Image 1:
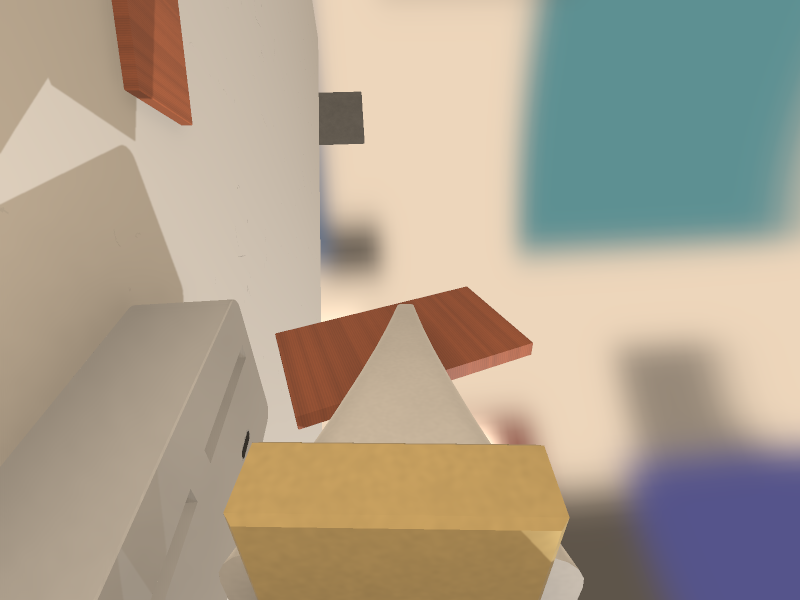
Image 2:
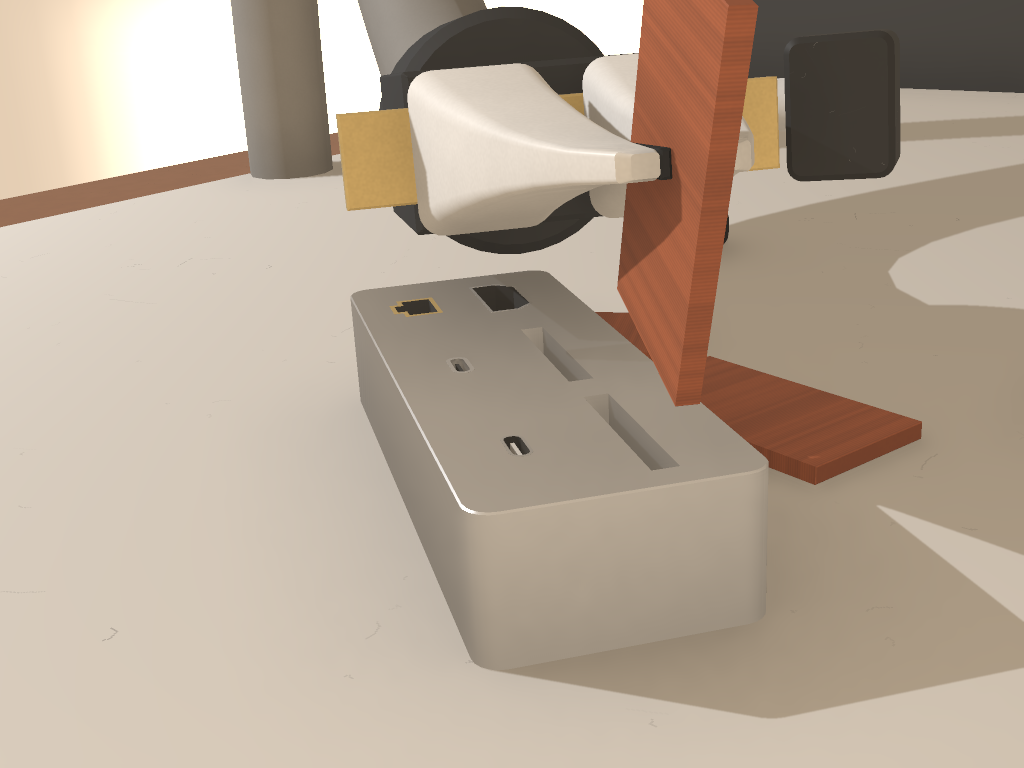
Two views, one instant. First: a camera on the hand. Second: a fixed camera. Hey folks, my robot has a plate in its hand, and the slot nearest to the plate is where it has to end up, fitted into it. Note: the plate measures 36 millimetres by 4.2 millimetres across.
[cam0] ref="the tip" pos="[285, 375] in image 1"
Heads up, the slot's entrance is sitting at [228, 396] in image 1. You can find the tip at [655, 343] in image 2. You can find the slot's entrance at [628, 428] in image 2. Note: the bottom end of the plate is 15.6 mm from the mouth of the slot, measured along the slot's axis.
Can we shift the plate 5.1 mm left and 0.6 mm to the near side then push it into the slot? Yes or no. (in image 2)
No. Tilt the plate's rear end 6.0 degrees left and 16.1 degrees to the far side, pivoting on its tip. Roll it 3.5 degrees counterclockwise, as seen from its rear end. Then make that move, and push it straight in.
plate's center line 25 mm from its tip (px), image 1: [373, 350]
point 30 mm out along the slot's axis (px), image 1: [341, 388]
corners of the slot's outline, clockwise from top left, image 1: [242, 344], [246, 357], [210, 463], [204, 450]
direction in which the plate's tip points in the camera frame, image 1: [-0.93, 0.23, -0.31]
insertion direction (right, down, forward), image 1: [-1.00, 0.06, -0.07]
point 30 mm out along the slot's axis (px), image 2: [624, 264]
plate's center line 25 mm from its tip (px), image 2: [670, 216]
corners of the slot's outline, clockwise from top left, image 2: [583, 397], [608, 393], [680, 466], [651, 470]
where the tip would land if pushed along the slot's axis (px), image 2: [656, 427]
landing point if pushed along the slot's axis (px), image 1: [224, 380]
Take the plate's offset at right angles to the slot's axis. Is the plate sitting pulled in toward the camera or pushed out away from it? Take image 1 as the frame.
Pulled in toward the camera, 2.7 mm.
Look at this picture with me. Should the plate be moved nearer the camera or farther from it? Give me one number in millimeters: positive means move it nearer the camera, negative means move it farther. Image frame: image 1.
-2.7 mm
